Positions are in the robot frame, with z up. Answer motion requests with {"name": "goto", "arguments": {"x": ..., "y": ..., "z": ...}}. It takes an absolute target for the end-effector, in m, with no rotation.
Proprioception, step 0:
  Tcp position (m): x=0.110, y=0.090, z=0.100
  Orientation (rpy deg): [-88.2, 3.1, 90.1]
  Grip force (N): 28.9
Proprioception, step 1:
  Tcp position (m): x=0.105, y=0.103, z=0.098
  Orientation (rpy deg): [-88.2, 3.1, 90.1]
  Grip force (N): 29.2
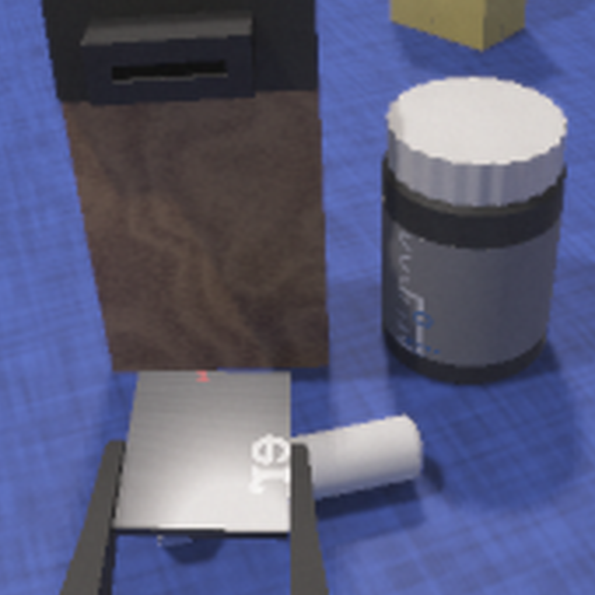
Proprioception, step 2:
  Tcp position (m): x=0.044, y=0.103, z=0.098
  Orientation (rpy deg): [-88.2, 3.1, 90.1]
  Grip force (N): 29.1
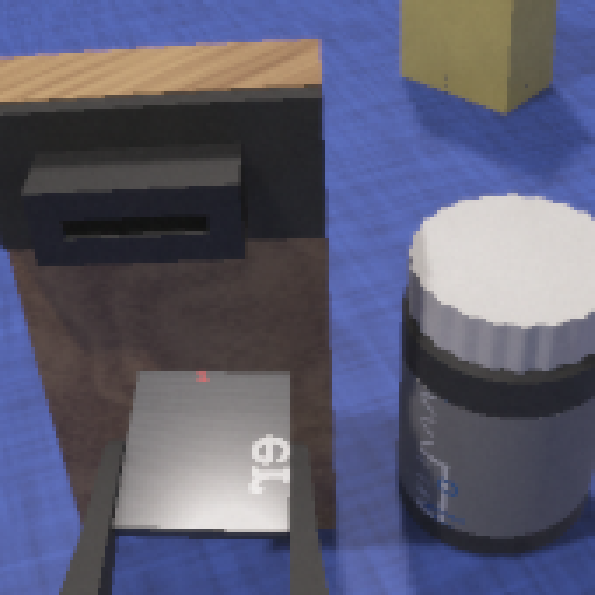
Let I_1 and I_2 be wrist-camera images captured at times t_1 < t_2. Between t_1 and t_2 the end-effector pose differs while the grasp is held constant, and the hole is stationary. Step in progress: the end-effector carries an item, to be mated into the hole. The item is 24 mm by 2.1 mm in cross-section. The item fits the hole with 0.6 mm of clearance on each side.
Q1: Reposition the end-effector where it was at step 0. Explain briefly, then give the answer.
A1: Now at x=0.044, y=0.103, z=0.098
Move by x=0.066, y=-0.013, z=0.002
x: 0.044 + 0.066 = 0.110
y: 0.103 - 0.013 = 0.090
z: 0.098 + 0.002 = 0.100
Answer: {"name": "goto", "arguments": {"x": 0.110, "y": 0.090, "z": 0.100}}
